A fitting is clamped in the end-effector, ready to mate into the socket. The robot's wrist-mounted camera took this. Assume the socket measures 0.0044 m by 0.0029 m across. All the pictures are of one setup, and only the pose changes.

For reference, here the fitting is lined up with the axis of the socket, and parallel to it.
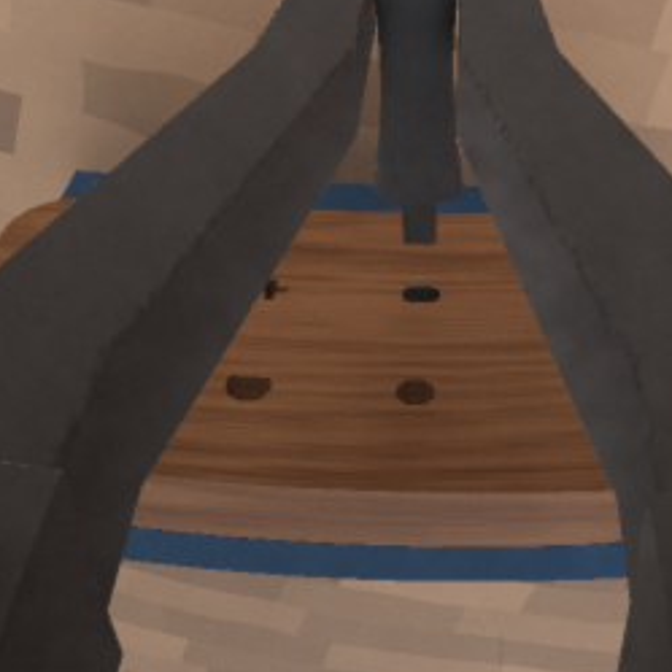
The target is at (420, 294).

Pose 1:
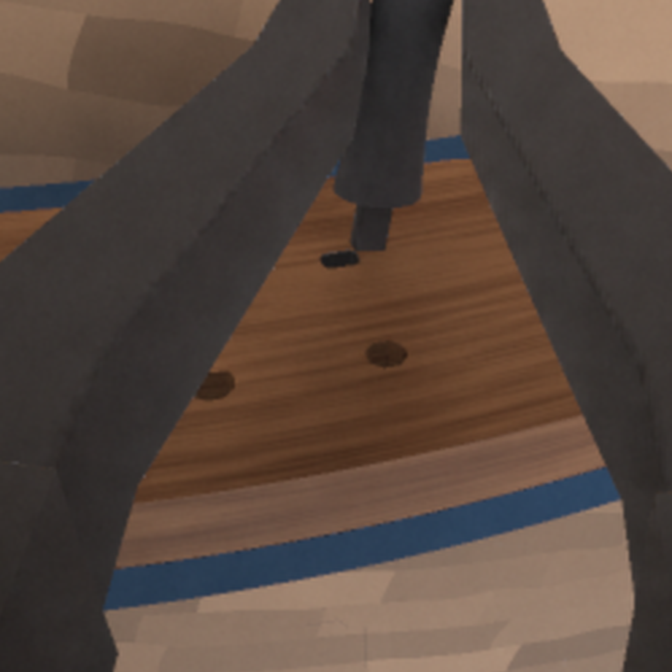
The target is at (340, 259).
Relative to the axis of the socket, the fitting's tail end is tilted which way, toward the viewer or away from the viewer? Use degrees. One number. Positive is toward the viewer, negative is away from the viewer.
-3

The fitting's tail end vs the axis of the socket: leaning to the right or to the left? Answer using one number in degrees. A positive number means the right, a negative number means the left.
+9

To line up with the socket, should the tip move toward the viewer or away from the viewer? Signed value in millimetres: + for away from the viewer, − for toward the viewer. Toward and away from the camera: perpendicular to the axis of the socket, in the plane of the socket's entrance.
-1.2

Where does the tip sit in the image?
(367, 245)

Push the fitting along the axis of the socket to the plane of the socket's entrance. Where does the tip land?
(367, 253)

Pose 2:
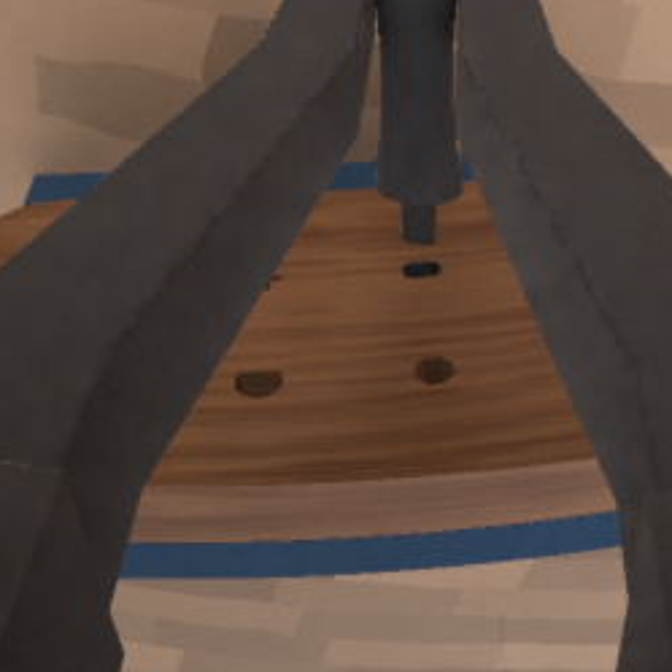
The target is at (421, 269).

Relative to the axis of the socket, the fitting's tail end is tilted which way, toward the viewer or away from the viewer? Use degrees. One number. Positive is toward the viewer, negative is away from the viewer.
-1

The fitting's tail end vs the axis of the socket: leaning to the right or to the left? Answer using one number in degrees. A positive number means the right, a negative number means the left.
+2

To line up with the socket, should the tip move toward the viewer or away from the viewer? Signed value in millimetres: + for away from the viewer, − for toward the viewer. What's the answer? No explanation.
-2.4

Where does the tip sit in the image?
(419, 238)

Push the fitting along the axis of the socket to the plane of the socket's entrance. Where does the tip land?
(420, 257)

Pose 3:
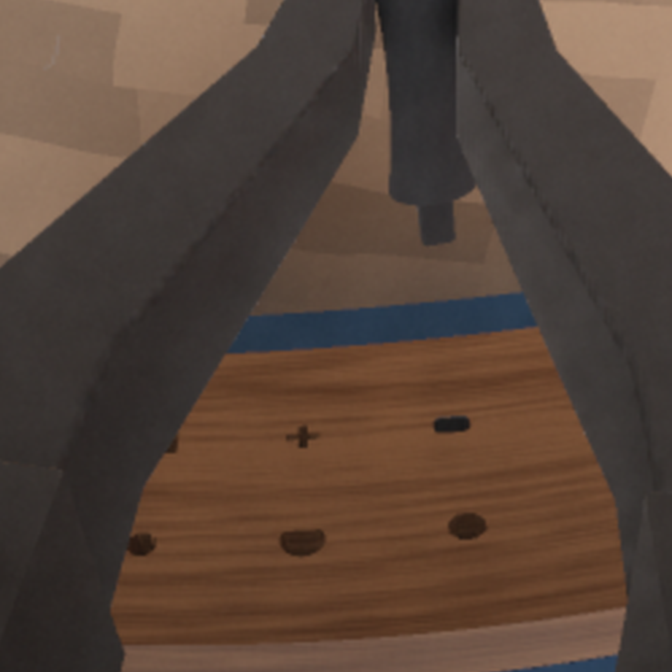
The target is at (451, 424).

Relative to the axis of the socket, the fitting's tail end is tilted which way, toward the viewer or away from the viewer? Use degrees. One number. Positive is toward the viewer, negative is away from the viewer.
+2

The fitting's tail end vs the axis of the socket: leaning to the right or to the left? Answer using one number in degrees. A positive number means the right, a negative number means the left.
0

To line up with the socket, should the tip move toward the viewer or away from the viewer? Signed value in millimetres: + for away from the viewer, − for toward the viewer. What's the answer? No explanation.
-6.9

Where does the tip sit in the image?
(438, 238)

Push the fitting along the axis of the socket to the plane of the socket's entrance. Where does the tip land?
(450, 389)

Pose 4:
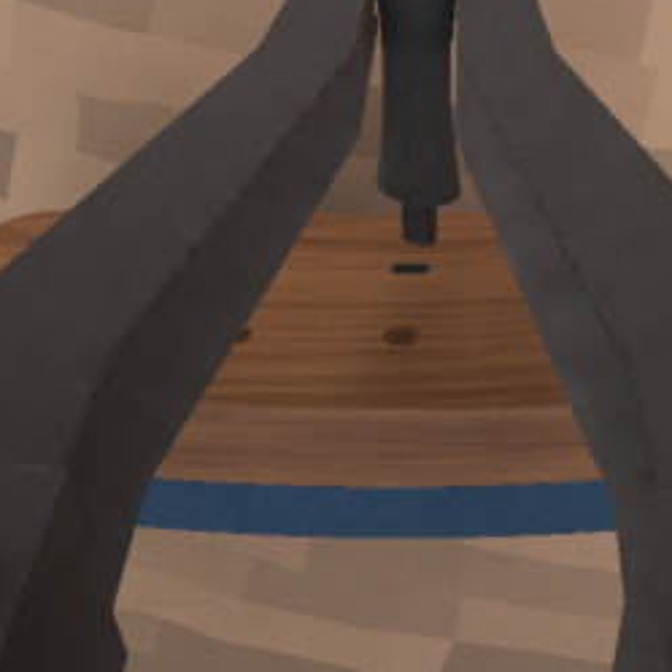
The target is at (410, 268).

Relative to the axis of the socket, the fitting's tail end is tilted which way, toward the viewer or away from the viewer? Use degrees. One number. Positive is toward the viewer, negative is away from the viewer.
+14

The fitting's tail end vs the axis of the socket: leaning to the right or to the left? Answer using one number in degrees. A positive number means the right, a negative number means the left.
+1

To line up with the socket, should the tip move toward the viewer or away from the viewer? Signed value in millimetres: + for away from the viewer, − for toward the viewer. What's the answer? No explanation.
-1.0

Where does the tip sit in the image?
(419, 238)

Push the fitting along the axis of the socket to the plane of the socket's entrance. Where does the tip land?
(420, 264)

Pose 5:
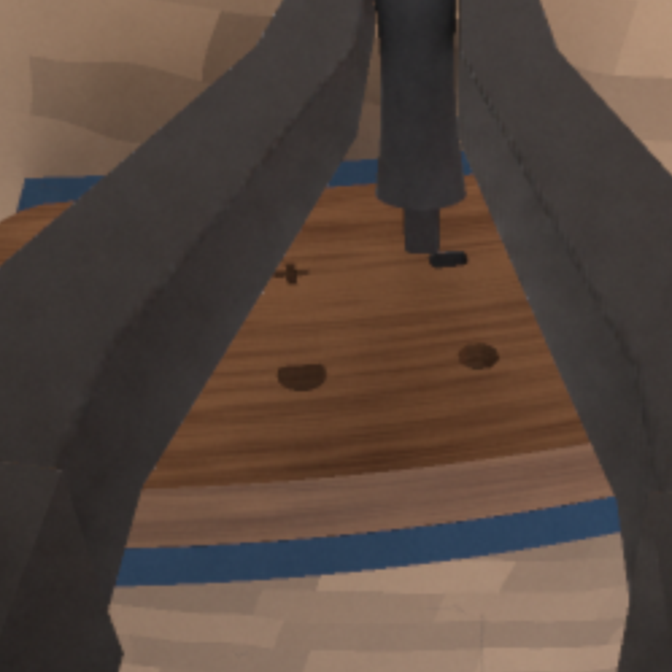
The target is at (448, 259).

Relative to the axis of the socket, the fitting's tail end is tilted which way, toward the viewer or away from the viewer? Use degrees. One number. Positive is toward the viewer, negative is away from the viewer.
-4

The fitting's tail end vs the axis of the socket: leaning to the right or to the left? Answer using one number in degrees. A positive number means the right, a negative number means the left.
-1

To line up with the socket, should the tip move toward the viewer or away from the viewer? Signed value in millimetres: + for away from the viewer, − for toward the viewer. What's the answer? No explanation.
+0.5

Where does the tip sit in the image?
(422, 248)

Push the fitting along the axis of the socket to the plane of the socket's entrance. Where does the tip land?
(422, 261)

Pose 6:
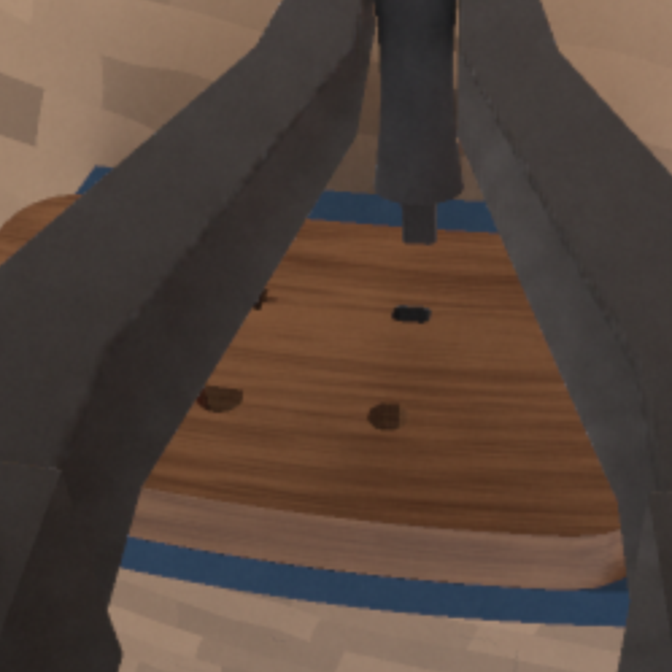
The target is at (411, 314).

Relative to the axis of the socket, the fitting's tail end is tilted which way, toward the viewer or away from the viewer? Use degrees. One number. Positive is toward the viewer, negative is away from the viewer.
0

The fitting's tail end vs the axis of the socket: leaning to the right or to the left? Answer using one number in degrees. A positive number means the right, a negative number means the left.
0

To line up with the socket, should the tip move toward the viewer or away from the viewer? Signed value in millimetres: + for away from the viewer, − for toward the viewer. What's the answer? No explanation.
-4.8

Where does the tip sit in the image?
(419, 238)

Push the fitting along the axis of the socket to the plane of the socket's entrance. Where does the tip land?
(420, 289)

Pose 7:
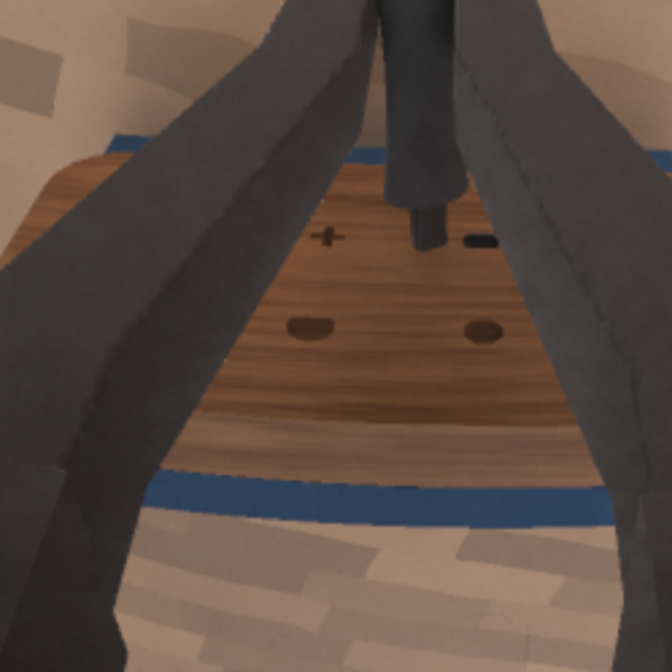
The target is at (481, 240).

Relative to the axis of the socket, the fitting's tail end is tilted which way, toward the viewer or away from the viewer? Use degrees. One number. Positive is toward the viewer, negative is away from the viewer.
0

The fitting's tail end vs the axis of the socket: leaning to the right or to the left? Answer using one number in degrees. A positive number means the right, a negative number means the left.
-3

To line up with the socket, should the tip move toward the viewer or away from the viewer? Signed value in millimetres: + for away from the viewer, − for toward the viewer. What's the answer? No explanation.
+3.1

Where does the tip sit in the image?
(429, 243)

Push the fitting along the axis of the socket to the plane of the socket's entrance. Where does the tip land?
(429, 254)
